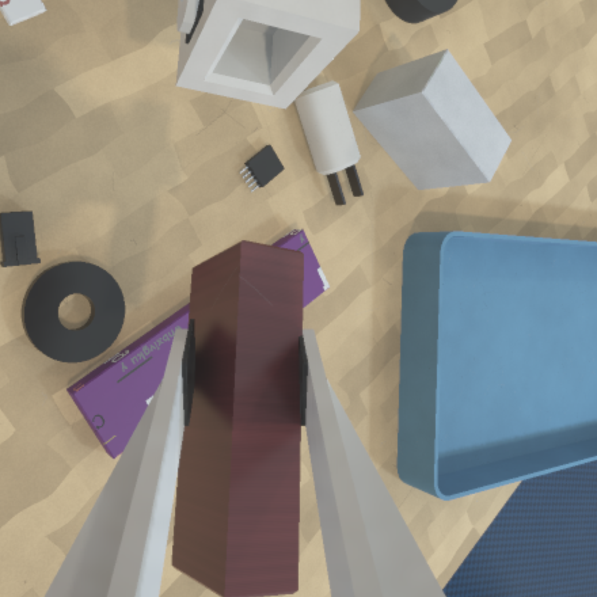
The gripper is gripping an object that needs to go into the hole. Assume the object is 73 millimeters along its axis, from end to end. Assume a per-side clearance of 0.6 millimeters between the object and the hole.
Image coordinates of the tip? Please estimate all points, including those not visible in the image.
(244, 258)
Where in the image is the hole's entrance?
(258, 61)
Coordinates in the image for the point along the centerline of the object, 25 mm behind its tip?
(240, 359)
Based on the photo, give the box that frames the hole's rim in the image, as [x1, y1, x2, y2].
[211, 24, 311, 91]
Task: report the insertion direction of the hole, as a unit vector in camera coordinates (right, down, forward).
[0.06, -0.98, 0.20]
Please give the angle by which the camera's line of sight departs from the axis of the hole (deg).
61
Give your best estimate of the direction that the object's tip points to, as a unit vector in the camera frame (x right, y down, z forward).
[0.04, -0.96, 0.28]
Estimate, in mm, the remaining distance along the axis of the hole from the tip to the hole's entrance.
54 mm
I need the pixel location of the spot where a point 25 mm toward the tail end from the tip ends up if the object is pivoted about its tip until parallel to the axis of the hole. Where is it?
(238, 359)
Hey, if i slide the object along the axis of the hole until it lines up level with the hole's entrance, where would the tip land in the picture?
(257, 61)
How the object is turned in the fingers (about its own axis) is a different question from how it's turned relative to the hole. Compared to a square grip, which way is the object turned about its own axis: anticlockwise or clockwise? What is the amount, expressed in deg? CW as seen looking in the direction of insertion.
27° clockwise
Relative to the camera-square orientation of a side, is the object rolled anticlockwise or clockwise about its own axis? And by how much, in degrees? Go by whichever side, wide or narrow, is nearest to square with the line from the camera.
27° clockwise
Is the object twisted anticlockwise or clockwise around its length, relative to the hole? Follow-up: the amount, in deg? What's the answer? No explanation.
9° clockwise
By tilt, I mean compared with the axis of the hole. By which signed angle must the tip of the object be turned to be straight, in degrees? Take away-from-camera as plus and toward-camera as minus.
-5°
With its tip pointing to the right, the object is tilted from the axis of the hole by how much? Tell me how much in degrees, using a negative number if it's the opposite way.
-1
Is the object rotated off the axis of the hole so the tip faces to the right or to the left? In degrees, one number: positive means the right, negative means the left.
-1
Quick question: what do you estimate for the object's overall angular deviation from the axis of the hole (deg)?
5
